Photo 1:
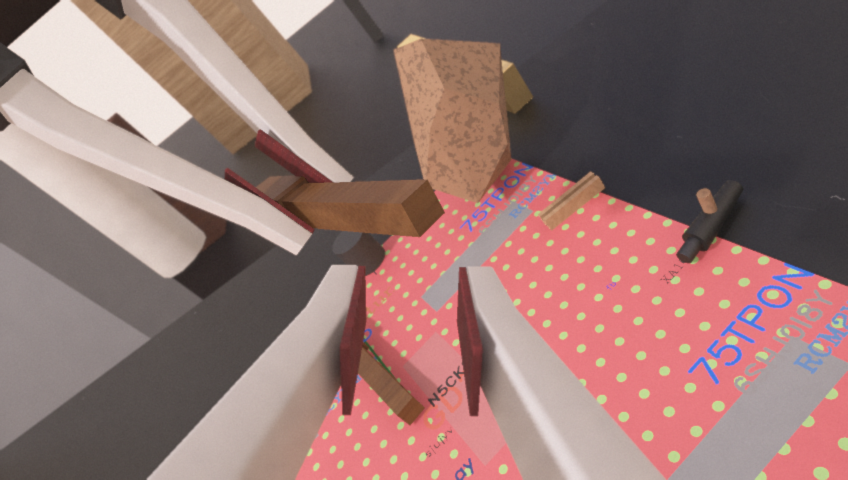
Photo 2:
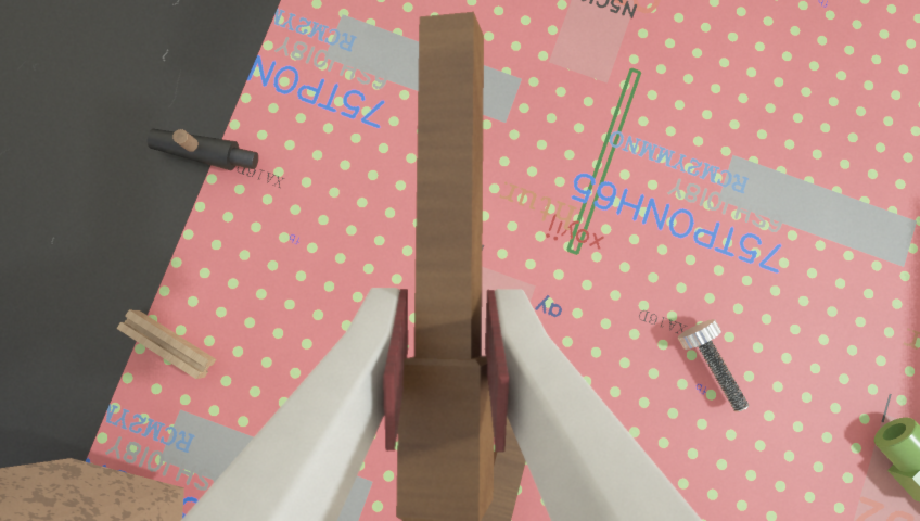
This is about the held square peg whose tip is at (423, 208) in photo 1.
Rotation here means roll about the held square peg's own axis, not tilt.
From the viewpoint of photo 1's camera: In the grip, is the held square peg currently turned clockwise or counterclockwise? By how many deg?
Clockwise, 13.6 deg
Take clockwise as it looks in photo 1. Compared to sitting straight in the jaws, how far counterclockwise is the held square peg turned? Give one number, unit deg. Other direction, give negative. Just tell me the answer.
-13.6
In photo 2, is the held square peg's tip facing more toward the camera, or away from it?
Away
